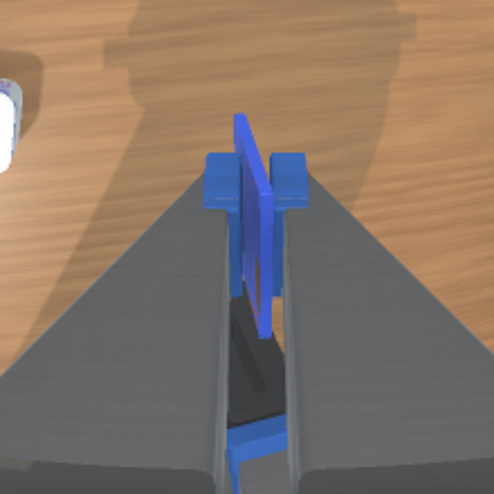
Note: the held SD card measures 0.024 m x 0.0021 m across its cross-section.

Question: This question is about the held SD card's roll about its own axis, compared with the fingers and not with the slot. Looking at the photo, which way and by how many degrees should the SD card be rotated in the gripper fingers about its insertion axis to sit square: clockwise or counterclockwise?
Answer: clockwise, 11°

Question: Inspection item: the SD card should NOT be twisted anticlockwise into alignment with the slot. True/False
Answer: False

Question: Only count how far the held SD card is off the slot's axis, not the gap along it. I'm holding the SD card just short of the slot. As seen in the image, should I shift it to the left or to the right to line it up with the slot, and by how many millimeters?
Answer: To the left, 2.5 mm

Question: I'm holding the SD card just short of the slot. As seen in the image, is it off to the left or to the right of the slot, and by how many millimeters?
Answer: To the right, 2.5 mm
